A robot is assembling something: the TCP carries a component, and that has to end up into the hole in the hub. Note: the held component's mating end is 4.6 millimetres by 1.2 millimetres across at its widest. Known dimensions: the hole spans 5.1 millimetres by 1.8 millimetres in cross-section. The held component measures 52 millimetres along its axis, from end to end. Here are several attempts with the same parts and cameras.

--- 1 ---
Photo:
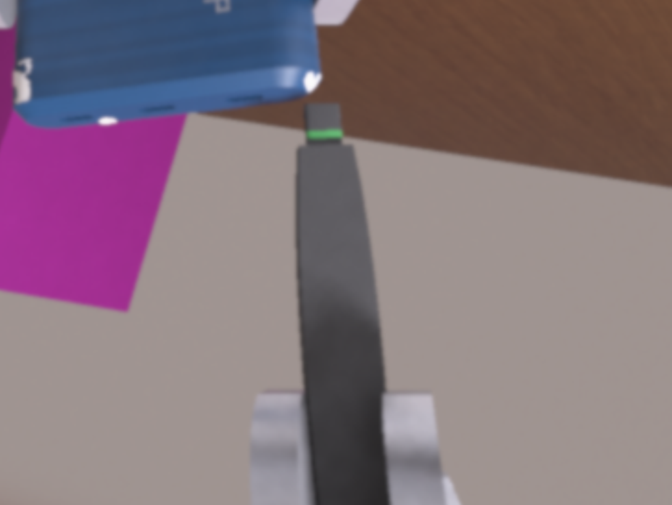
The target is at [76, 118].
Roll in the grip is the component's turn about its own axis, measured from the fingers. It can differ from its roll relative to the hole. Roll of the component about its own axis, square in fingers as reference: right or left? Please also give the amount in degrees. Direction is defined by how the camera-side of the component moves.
16 degrees right

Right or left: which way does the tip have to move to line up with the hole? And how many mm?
33 mm left

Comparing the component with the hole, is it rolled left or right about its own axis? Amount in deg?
16 degrees right

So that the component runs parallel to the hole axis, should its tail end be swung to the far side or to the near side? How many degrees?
1 degree to the near side

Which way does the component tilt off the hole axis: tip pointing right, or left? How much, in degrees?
1 degree right
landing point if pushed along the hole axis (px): [319, 91]

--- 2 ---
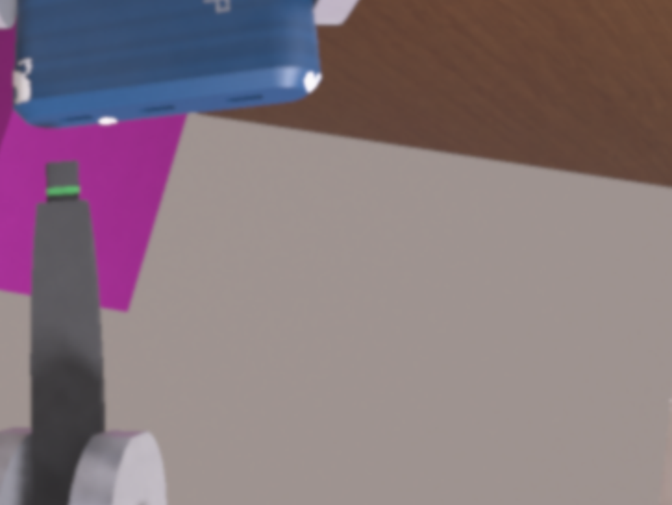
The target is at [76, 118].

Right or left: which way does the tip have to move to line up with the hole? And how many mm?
2 mm right

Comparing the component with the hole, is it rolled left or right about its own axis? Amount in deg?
14 degrees right

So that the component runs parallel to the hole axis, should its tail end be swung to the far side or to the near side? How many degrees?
2 degrees to the near side

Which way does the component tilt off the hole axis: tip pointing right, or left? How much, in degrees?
2 degrees left
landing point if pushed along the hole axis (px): [62, 117]

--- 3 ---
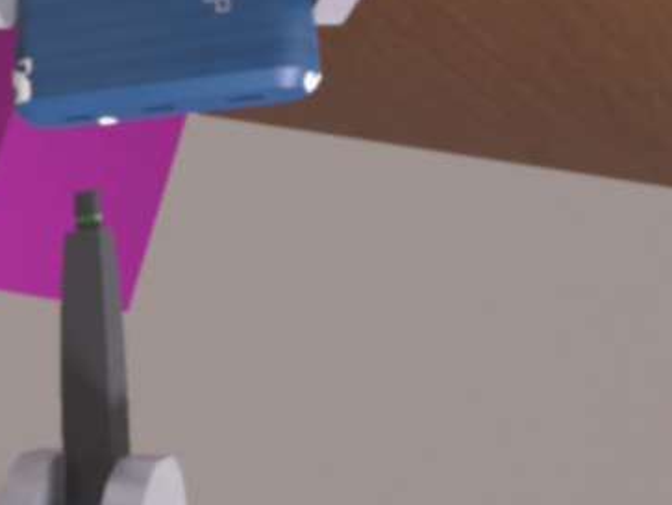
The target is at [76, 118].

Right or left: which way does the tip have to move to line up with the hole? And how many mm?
2 mm left

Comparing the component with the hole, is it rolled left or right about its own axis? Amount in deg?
20 degrees left

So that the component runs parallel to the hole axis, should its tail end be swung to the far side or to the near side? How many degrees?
2 degrees to the near side

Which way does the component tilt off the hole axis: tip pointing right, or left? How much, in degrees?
2 degrees left
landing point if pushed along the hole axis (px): [87, 124]

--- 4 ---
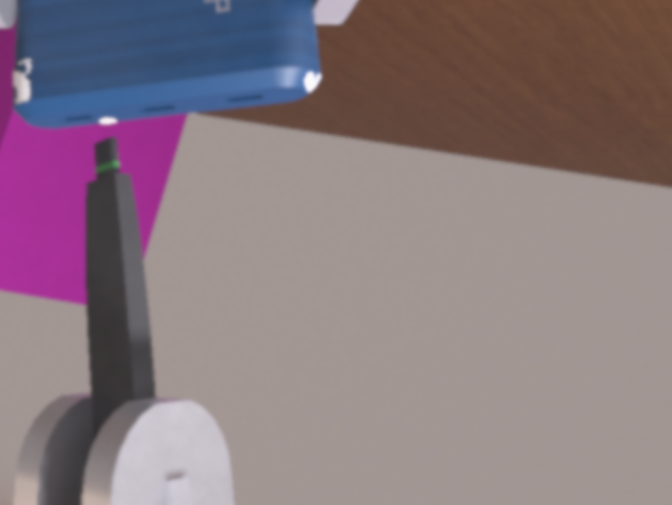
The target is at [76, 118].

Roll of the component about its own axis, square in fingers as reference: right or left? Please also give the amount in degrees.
0 degrees

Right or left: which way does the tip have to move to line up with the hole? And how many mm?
4 mm left

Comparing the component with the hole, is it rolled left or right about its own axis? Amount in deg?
29 degrees left

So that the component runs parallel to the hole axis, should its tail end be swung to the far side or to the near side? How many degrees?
2 degrees to the far side

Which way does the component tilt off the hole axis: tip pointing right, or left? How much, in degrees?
4 degrees left
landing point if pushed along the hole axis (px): [105, 121]

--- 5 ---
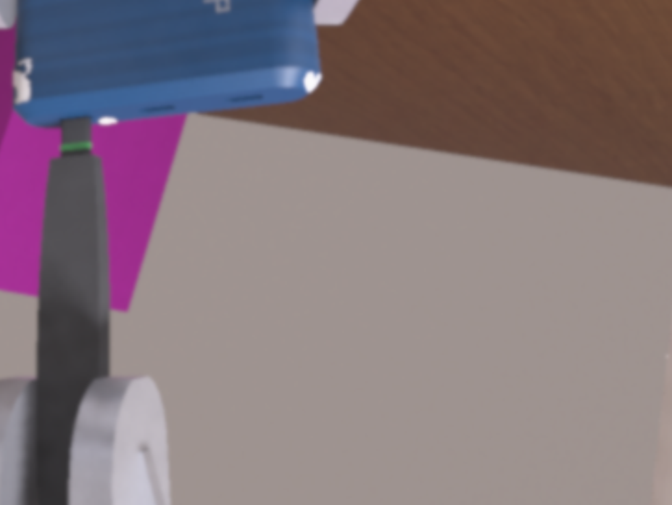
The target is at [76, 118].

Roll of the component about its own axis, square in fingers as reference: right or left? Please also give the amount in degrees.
0 degrees

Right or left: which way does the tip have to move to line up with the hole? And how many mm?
0 mm

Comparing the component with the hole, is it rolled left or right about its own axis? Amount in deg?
0 degrees

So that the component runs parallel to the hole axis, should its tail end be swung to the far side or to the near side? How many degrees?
0 degrees

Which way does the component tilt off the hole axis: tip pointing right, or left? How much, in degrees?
0 degrees
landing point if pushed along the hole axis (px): [76, 118]

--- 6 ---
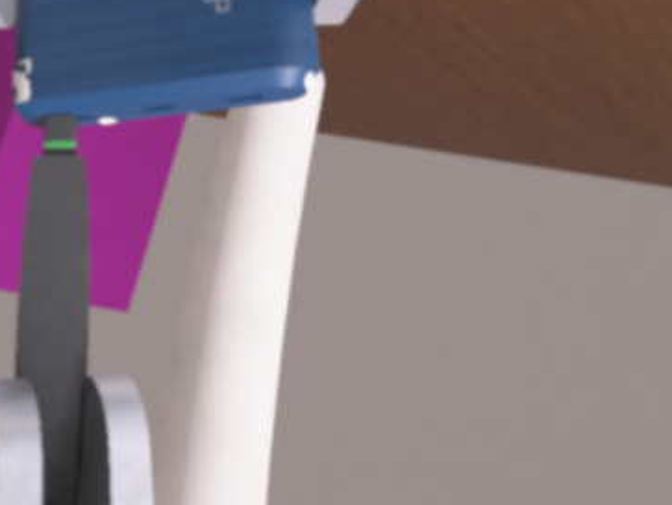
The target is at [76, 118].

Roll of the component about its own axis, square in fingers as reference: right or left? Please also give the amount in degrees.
32 degrees left

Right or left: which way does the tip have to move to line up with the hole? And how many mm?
2 mm right

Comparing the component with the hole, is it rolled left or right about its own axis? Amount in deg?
12 degrees right

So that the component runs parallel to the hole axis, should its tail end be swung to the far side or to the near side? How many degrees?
6 degrees to the near side

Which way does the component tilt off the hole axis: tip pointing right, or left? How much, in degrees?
1 degree right
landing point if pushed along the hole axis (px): [60, 114]

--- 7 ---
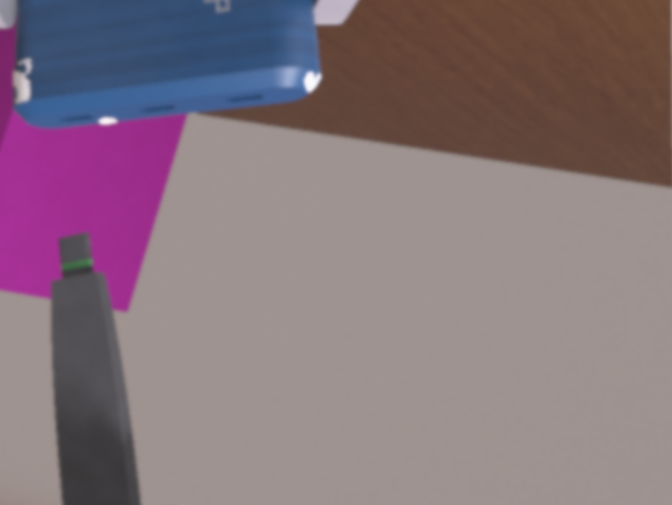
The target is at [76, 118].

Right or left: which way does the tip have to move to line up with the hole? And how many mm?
0 mm

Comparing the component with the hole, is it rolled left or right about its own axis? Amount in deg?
0 degrees

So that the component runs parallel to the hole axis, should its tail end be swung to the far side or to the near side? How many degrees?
3 degrees to the far side

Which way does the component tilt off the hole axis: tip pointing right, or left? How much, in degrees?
7 degrees left
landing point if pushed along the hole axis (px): [74, 121]

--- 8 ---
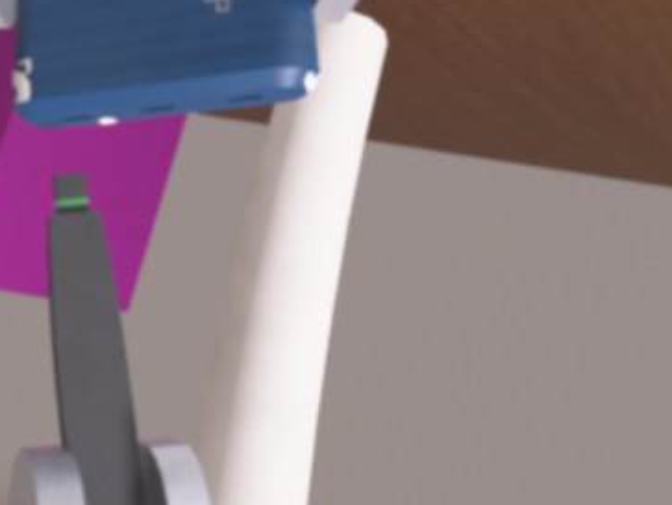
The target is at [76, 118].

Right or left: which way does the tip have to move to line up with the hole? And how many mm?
1 mm right

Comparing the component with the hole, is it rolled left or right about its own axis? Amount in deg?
35 degrees right

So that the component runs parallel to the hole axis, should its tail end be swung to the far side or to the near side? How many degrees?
3 degrees to the far side

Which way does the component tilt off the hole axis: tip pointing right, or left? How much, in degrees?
7 degrees left
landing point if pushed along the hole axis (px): [69, 117]
